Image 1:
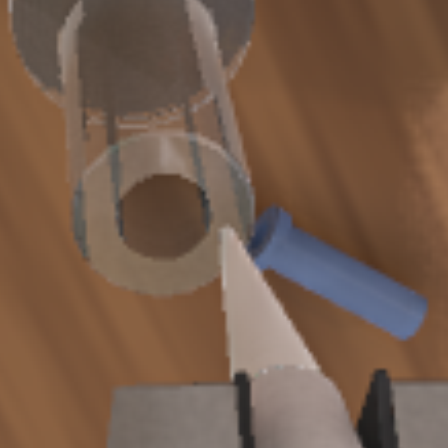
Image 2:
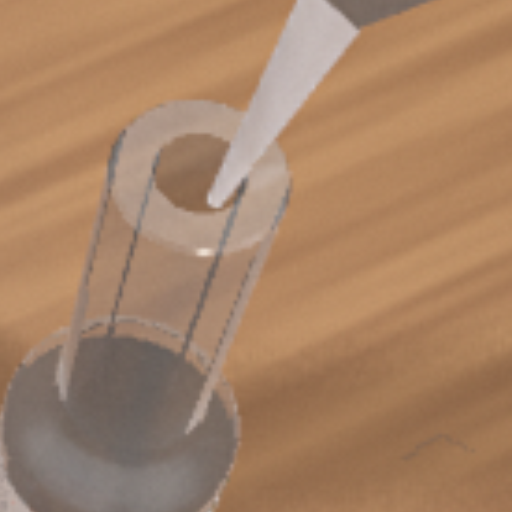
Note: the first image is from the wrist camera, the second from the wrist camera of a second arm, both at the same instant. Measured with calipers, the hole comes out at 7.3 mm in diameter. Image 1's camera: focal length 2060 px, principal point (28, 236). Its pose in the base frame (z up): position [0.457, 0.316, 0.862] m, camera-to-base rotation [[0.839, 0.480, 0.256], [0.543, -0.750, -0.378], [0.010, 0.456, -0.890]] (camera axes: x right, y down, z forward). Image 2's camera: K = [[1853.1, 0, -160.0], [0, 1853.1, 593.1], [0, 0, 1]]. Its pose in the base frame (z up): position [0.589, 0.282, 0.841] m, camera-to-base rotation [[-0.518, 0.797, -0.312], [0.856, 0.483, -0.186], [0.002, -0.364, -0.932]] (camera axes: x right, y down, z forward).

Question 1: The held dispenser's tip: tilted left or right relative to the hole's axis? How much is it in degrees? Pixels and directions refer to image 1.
left, 2°
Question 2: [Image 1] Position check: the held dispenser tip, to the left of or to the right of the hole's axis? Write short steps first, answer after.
Tip at (226, 234), hole at (163, 217)
Gap along the axis ≈ 3.1 mm
Pushed straight in, it lands at (222, 215)
Its miss has a component of 58.3 px right
Scale that way ≈ 13.19 px/mm
Offset = 58.3 / 13.19 = 4.4 mm
Answer: right
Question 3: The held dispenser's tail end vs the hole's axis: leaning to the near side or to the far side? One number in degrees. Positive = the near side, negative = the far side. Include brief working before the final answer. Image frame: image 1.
If it were straight, the held dispenser would be seen about 28° from end-on
It's seen about 20° from end-on
Its tail end leans 28 - 20 = 8° to the near side, so its tip points to the far side
Answer: 8
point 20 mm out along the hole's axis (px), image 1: (183, 351)
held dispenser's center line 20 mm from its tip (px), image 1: (259, 332)
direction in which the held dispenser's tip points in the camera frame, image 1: [-0.02, -0.32, 0.95]
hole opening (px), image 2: (200, 173)
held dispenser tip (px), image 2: (215, 200)
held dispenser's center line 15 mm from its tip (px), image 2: (291, 75)
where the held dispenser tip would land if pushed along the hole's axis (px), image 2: (207, 223)
